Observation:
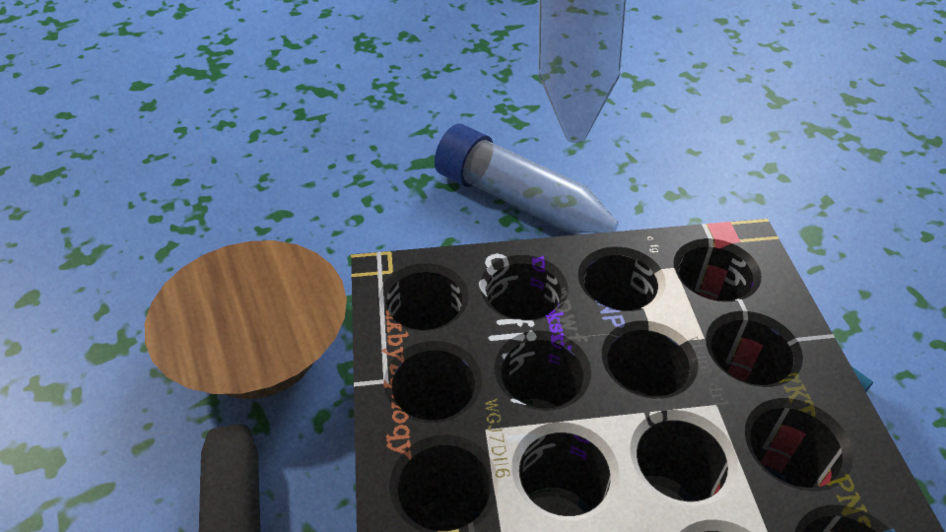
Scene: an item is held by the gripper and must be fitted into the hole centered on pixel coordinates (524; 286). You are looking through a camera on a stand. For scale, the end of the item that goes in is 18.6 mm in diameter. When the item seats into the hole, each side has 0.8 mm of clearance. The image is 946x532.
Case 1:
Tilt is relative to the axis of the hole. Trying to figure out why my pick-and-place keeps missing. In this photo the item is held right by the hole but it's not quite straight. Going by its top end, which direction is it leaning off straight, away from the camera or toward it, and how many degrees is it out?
Away from the camera, 9°
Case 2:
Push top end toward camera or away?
toward
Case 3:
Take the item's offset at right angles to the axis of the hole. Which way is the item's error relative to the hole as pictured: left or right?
Right
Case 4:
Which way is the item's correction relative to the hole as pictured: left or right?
Left
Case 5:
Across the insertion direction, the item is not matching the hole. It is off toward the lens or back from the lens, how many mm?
Back from the lens, 15 mm.
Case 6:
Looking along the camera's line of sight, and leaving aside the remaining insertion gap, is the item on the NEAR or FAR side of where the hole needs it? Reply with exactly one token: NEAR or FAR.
FAR
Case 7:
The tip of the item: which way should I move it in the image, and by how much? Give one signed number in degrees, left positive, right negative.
4°
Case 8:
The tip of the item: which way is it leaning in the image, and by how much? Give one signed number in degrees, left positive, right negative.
-4°
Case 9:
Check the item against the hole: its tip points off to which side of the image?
Right
